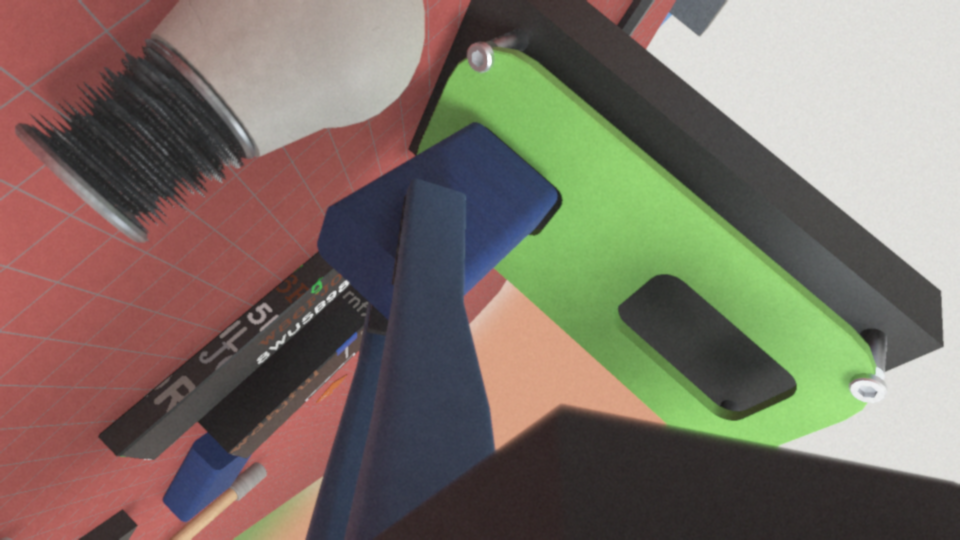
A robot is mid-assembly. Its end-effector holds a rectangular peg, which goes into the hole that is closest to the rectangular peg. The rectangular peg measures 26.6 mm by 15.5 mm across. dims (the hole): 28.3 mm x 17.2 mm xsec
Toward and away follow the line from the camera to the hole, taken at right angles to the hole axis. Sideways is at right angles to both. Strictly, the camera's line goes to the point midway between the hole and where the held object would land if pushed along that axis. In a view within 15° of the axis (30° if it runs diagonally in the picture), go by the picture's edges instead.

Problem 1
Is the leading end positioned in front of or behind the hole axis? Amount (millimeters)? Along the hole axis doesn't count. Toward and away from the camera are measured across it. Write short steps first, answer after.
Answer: Leading end at (502, 178), hole at (506, 182)
Gap along the axis ≈ 4.8 mm
Pushed straight in, it lands at (512, 170)
Its miss has a component of 12.0 px toward the viewer
Scale that way ≈ 3.21 px/mm
Offset = 12.0 / 3.21 = 3.7 mm
=> 3.7 mm in front
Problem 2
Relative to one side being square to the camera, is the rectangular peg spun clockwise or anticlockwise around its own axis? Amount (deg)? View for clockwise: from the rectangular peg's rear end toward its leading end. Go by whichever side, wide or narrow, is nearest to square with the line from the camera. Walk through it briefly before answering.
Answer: Across its leading end, its midline runs from (460, 141) to (544, 215)
Square to the camera, that would run from (467, 131) to (536, 223)
So it's rolled about 16° anticlockwise
=> 16 degrees anticlockwise
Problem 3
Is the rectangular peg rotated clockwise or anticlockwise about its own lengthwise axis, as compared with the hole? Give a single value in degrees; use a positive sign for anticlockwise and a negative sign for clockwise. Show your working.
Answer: Across its leading end, its midline runs from (460, 141) to (544, 215)
Matched to the hole, that would run from (460, 141) to (544, 215)
So it's rolled about 0°
=> 0
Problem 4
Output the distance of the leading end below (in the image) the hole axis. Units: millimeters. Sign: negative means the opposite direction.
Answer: -1.5
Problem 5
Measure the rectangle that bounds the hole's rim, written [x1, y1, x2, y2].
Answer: [451, 119, 568, 241]
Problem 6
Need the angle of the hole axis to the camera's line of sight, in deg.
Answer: 41
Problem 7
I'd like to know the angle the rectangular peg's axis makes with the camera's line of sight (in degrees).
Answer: 41
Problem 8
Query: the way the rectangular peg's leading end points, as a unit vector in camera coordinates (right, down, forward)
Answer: [0.54, -0.50, 0.67]
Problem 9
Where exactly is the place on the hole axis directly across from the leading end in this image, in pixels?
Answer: (496, 190)
